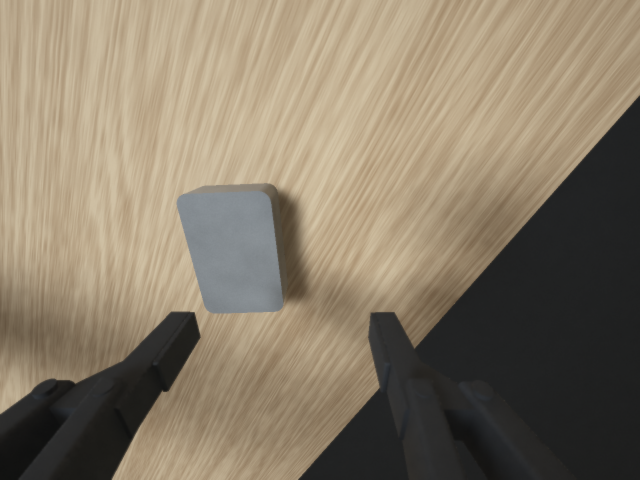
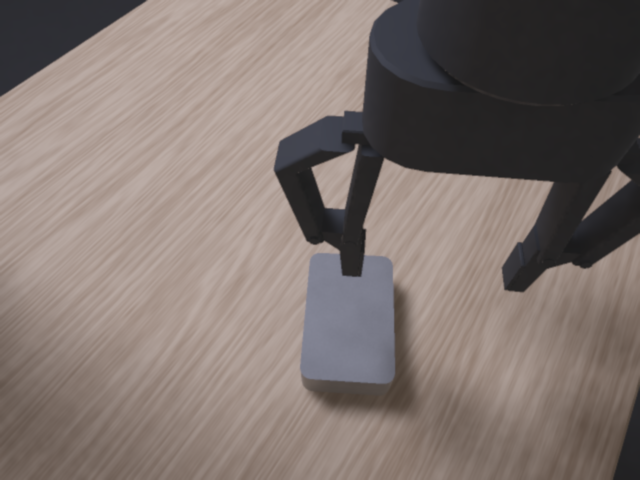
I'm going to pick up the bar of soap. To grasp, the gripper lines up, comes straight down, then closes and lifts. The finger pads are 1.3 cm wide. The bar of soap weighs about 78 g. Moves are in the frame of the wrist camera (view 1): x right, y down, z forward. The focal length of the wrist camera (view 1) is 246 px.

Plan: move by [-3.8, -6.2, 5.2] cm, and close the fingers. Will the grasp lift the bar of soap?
Yes.

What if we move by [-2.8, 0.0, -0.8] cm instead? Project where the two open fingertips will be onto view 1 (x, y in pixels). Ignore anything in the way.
[108, 332] and [294, 332]

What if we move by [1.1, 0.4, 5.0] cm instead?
[258, 303] and [371, 303]
